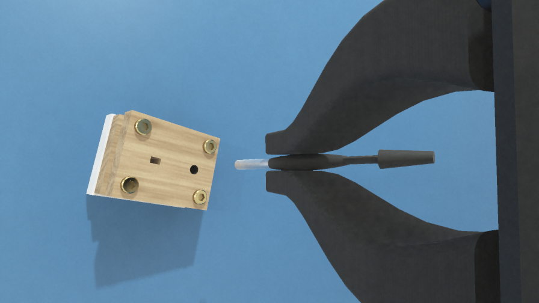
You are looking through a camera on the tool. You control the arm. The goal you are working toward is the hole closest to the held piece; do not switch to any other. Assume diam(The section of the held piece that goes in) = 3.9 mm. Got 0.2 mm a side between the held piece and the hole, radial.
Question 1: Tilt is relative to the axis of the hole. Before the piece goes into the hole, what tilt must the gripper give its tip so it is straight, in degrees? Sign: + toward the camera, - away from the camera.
-12°
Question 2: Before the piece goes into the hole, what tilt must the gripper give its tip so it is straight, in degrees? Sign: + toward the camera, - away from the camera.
-12°
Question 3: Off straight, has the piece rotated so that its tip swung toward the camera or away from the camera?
Toward the camera
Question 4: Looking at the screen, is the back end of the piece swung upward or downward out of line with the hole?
upward
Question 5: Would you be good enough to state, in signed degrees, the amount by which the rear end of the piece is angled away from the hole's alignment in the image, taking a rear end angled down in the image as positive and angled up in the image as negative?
-2°
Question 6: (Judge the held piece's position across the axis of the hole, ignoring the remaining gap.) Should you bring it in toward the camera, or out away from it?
In toward the camera
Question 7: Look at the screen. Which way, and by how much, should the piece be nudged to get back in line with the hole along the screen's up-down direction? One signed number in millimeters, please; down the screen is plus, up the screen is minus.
+2.2 mm
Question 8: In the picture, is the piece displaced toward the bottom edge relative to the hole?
No
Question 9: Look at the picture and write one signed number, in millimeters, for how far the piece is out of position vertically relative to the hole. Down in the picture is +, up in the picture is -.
-2.2 mm
